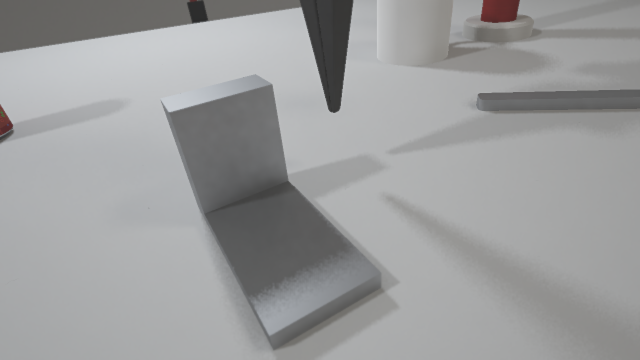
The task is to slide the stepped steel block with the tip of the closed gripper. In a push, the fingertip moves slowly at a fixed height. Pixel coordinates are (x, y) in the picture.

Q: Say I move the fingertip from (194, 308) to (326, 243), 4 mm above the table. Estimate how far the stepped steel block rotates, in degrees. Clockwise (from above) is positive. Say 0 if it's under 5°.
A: -40
